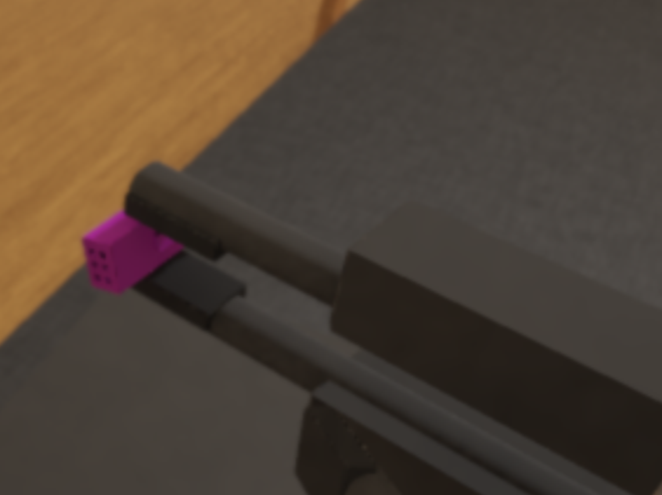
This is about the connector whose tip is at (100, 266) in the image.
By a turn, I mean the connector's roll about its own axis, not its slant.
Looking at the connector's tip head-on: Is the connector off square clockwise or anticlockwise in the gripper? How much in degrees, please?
15.7° anticlockwise

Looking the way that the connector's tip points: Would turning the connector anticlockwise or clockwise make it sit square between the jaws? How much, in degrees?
15.7° anticlockwise
